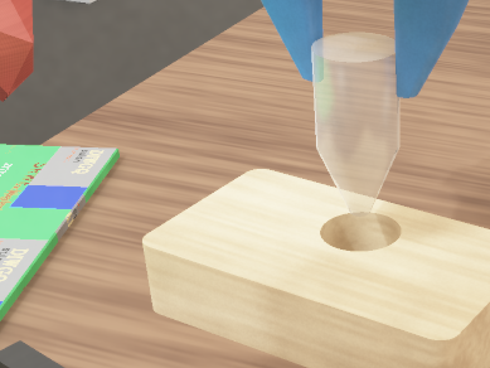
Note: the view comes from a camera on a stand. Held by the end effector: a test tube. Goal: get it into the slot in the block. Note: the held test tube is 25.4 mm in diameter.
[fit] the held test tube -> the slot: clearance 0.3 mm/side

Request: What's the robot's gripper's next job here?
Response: It's lined up and straight, so slide it straight in.

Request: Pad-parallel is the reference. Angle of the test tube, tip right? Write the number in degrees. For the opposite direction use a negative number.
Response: 0
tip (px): (360, 211)
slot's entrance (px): (360, 231)
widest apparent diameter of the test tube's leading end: 20 px
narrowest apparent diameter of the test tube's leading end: 9 px
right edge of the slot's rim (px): (401, 230)
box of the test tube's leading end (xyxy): [350, 207, 370, 216]
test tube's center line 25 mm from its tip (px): (358, 138)
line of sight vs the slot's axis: 61 degrees
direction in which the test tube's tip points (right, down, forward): [0.00, 0.84, 0.55]

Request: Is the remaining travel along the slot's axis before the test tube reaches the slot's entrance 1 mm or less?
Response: no
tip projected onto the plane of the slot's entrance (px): (360, 230)
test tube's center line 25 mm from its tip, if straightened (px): (358, 138)
